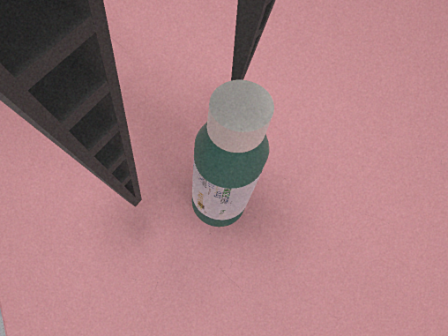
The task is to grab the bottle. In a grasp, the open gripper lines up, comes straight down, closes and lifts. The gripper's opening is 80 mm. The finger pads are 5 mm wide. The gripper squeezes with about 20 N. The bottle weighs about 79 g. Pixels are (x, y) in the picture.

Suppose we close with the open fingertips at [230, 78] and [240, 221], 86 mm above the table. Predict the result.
It's held firmly, and lifts cleanly.
